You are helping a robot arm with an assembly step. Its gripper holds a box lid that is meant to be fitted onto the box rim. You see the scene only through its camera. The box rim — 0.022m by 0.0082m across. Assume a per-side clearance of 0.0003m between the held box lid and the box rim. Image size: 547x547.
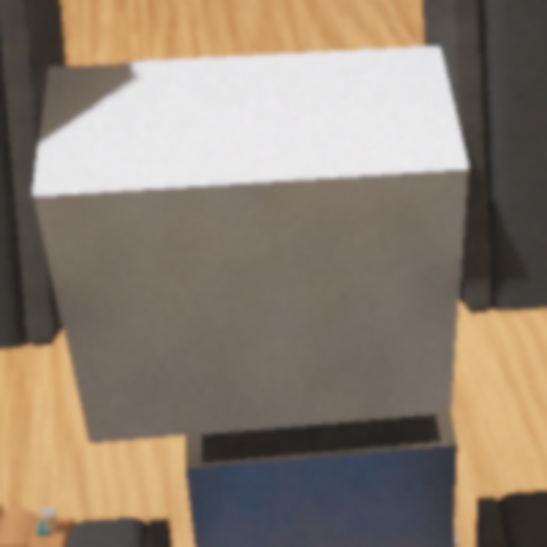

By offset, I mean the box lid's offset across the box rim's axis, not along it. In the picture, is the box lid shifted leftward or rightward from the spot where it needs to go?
It's shifted leftward.
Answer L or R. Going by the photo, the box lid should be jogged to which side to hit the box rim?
R
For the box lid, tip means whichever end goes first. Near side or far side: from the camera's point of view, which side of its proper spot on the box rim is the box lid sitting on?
Near side
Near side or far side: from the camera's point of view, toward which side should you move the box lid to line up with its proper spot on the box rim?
Far side
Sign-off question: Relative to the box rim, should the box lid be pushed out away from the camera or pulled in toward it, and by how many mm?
Out away from the camera, 0.8 mm
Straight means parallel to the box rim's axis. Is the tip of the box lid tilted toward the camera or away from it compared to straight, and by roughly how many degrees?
Away from the camera, 7°
